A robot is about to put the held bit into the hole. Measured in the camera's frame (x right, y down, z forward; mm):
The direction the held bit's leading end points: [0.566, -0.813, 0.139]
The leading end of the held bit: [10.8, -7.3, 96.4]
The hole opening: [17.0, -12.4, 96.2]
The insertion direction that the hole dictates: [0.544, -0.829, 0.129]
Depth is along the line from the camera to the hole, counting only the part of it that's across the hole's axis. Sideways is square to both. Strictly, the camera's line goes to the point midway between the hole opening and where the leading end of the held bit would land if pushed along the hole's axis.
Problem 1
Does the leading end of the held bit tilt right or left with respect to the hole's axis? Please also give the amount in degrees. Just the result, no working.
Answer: Right, 2°
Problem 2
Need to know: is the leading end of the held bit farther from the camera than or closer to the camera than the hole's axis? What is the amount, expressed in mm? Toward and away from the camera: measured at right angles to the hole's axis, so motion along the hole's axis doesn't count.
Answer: Farther, 1 mm
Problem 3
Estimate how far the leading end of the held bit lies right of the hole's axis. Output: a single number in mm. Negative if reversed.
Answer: -2
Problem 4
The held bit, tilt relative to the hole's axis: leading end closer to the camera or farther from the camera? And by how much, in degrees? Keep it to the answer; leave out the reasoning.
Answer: Farther, 1°
